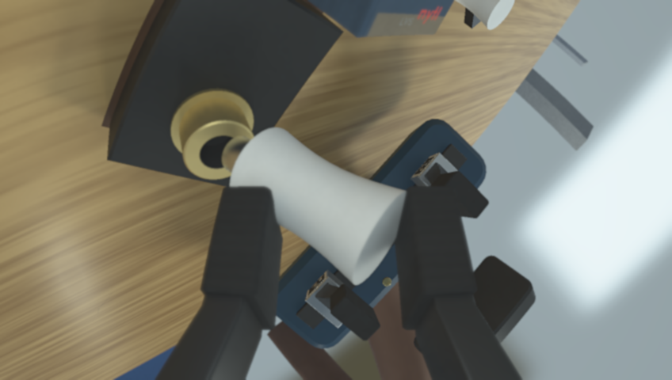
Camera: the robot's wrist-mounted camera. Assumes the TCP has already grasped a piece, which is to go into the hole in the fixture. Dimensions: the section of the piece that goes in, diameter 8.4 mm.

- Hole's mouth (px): (220,152)
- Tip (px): (235,153)
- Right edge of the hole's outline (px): (239,146)
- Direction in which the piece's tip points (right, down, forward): [-0.80, -0.44, 0.40]
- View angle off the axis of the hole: 40.9°
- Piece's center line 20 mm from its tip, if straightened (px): (260,221)
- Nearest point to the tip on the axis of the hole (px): (223,162)
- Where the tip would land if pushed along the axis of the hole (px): (232,143)
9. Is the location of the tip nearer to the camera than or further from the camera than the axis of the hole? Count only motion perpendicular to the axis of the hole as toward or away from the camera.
Nearer
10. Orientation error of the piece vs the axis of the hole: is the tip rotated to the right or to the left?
Left
